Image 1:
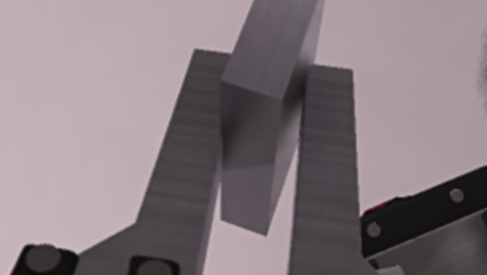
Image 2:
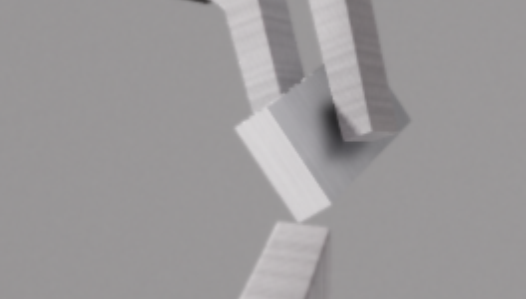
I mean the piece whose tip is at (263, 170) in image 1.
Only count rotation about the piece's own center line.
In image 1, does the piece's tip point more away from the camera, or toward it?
away
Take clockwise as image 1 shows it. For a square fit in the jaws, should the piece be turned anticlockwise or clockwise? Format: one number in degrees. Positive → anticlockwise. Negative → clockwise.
12
